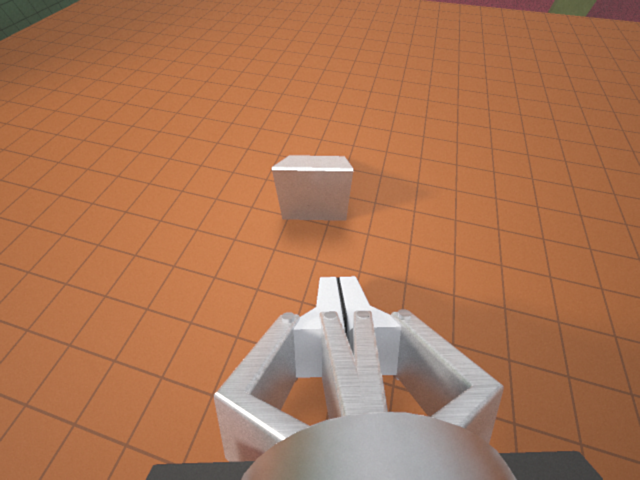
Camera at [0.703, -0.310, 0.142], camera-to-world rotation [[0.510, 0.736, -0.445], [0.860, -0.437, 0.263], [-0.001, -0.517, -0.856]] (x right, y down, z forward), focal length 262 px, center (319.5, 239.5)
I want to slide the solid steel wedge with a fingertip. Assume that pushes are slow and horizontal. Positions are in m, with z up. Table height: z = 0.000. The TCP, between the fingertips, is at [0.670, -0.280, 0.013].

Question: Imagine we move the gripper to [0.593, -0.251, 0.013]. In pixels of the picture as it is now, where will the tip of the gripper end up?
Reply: [312, 179]

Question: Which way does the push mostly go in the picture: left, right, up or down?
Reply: up

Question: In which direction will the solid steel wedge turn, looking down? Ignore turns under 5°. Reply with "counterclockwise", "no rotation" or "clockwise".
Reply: no rotation
